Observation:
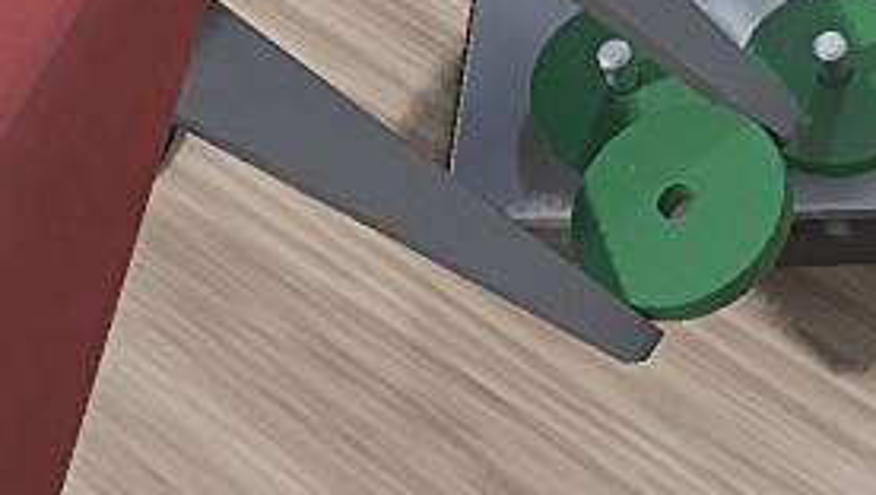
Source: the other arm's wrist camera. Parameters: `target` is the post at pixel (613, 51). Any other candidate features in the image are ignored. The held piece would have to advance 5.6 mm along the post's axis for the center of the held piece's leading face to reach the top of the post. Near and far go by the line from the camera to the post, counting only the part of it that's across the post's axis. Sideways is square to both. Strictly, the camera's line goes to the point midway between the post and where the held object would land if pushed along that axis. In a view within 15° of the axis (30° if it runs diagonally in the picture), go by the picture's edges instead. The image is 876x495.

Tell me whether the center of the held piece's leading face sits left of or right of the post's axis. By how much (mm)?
0.5 mm right

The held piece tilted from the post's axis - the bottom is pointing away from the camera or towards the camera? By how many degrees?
9 degrees towards

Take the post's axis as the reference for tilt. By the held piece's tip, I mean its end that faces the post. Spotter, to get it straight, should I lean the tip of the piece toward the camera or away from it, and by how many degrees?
Away from the camera, 9°

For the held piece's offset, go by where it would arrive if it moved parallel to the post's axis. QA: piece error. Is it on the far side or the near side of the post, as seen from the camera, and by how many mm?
Near side, 40.7 mm

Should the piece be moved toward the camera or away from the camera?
away from the camera

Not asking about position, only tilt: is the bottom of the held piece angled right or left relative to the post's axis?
Right
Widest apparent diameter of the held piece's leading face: 225 px
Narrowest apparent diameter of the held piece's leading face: 182 px
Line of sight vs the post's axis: 31 degrees
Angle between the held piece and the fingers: 49 degrees
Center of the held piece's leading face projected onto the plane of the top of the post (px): (693, 230)
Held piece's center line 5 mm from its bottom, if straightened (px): (683, 206)
